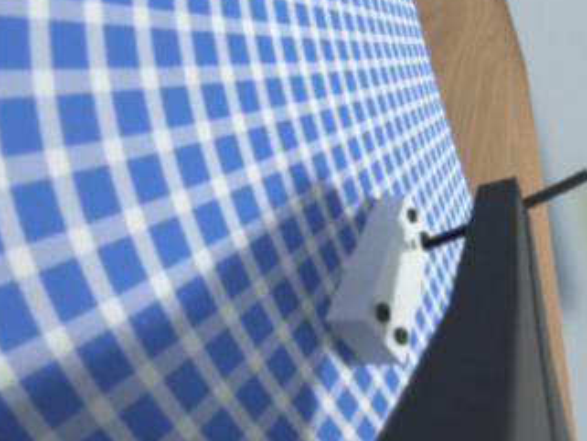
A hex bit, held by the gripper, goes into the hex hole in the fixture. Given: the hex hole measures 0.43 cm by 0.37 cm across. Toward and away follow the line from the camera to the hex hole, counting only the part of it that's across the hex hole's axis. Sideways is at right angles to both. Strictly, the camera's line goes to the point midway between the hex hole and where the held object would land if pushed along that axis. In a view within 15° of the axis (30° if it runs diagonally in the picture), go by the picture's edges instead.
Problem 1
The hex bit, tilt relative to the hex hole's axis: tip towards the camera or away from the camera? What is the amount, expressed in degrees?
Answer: towards, 11 degrees
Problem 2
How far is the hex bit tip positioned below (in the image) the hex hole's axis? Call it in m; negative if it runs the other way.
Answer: 0.0011
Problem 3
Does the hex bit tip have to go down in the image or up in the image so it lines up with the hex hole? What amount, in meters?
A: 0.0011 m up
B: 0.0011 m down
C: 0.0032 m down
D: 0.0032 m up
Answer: A
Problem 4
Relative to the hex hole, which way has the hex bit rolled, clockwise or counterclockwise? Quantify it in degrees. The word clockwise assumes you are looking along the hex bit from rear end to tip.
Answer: Unclear from this view: probably between 39 degrees clockwise and 27 degrees counterclockwise. I'd look again from closer, or from another side.
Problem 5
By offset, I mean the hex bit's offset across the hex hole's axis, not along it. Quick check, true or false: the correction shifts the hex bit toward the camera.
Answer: False
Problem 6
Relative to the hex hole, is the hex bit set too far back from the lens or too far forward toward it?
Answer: Too far forward toward the lens, 2.1 mm.
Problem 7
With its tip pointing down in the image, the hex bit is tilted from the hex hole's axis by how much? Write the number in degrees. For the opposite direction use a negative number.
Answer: 11
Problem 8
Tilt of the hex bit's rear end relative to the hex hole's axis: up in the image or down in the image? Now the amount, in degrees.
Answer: up, 11 degrees
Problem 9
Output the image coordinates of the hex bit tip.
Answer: (421,246)
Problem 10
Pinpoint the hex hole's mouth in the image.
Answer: (413,244)
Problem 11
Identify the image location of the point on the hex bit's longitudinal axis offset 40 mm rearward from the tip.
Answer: (555,190)
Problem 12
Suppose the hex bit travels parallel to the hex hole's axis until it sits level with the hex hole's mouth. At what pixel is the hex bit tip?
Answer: (411,248)
